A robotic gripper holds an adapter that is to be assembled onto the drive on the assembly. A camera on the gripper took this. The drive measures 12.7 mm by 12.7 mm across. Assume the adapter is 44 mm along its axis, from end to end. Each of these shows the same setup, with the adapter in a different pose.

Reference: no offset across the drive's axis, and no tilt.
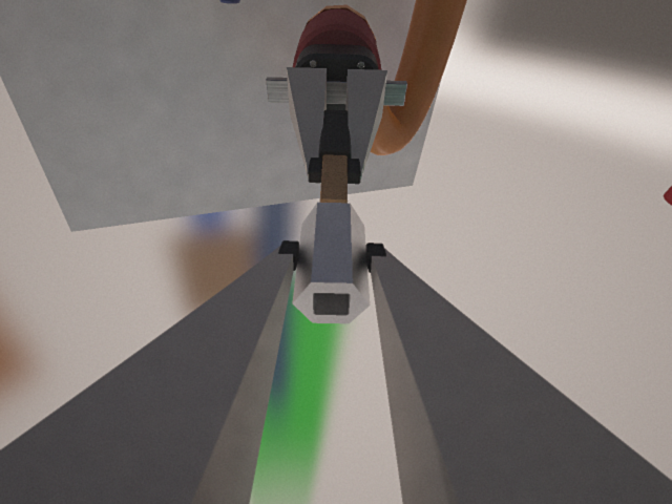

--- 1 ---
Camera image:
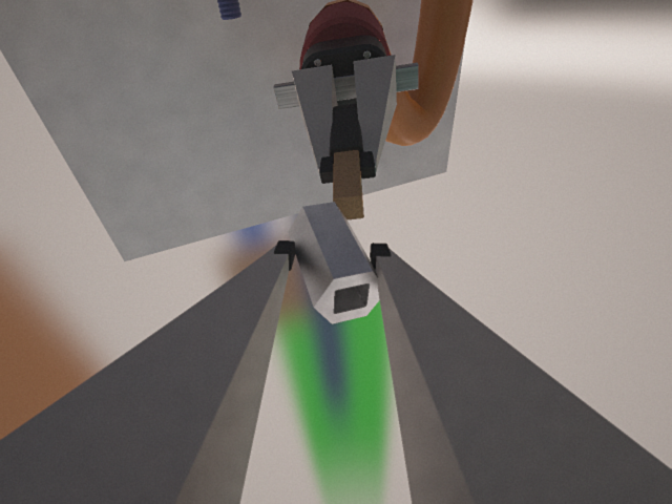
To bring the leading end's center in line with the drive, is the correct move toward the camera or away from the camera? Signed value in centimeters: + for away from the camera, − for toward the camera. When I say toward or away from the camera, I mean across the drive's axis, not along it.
-0.69
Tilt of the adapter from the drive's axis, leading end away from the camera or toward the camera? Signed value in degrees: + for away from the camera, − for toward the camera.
3
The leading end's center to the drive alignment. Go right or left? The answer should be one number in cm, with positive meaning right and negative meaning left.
1.32
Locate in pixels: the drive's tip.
[348, 208]
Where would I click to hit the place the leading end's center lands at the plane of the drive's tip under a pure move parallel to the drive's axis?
[319, 220]
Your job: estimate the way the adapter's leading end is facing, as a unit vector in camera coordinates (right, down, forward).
[-0.30, -0.64, 0.71]
